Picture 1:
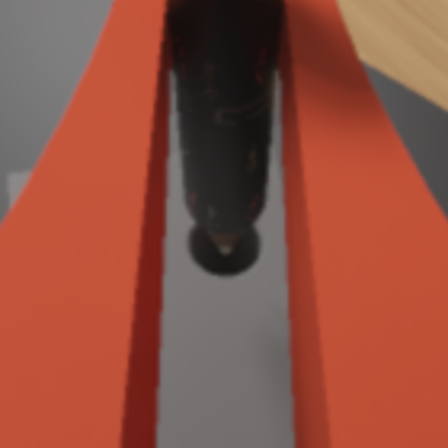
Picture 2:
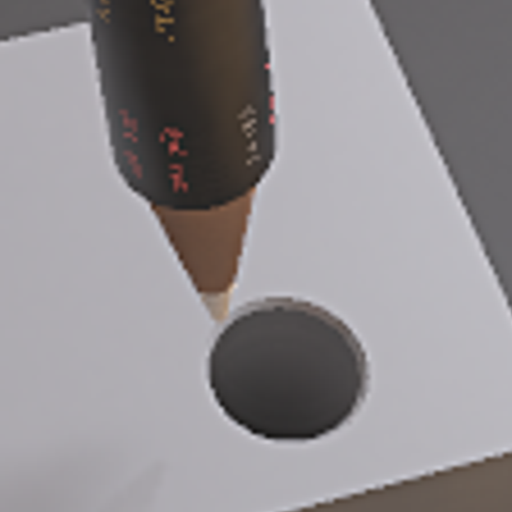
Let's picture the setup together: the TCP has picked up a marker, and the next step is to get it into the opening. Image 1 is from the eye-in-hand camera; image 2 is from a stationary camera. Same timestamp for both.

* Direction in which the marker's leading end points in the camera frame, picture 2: [0.07, 0.59, 0.81]
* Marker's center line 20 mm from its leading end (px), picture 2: (202, 199)
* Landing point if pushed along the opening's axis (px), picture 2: (205, 375)
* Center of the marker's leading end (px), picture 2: (219, 315)
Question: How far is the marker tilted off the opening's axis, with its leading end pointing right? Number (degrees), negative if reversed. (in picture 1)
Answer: 1
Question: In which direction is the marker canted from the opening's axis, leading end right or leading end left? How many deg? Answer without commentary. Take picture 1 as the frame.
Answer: 1° right
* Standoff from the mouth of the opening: 10.8 mm
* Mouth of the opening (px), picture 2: (285, 370)
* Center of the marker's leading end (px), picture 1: (225, 250)
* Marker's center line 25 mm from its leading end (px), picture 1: (225, 203)
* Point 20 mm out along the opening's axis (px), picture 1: (227, 190)
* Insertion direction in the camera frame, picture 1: [-0.02, 0.64, 0.77]
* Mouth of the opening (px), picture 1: (225, 243)
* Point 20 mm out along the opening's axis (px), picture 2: (316, 256)
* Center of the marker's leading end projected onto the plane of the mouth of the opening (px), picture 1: (224, 277)
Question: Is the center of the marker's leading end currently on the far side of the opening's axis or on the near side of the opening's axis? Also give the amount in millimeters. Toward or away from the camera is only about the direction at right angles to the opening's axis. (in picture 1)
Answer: 7.6 mm to the near side
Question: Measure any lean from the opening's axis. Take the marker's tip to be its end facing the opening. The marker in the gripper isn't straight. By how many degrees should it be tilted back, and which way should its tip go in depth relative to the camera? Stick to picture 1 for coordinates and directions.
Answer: 11°, tip toward the camera
